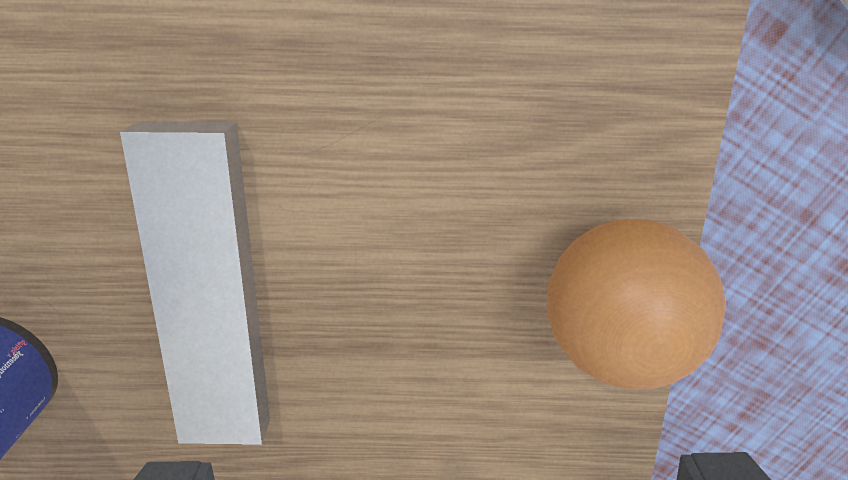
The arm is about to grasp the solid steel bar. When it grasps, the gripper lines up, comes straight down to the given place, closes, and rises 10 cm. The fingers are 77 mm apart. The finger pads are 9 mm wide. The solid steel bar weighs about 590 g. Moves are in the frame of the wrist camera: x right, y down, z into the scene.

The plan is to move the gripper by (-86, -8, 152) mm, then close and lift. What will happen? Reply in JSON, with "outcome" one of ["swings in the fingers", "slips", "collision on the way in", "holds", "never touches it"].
{"outcome": "holds"}

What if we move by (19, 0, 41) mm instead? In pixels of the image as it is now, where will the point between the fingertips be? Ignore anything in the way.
(520, 412)

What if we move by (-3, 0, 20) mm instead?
(424, 440)

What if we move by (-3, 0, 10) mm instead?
(428, 458)

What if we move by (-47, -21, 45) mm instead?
(239, 317)

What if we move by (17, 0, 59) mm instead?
(503, 394)
